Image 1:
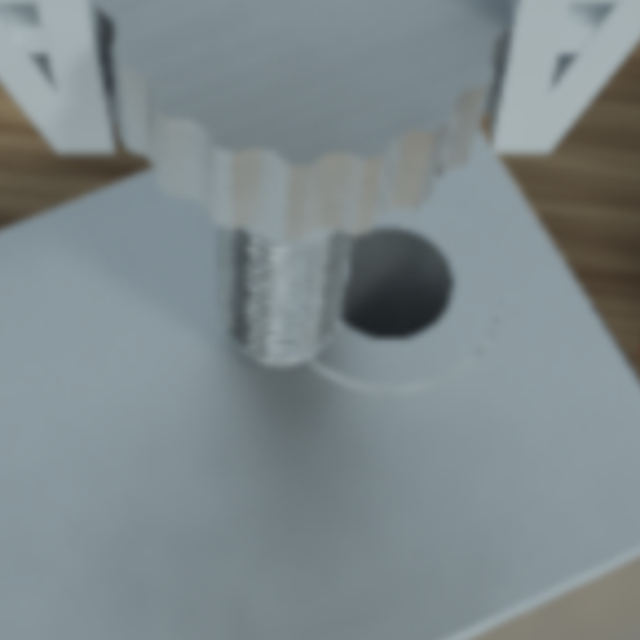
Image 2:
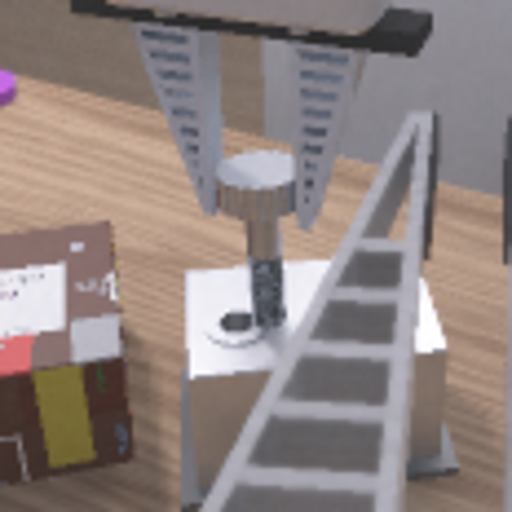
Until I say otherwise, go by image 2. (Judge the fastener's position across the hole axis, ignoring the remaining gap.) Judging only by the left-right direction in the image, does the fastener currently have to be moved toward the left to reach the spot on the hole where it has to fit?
Yes
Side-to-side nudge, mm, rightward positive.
-9.2 mm
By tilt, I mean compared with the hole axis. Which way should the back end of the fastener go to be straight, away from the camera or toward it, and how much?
Toward the camera, 6 degrees.
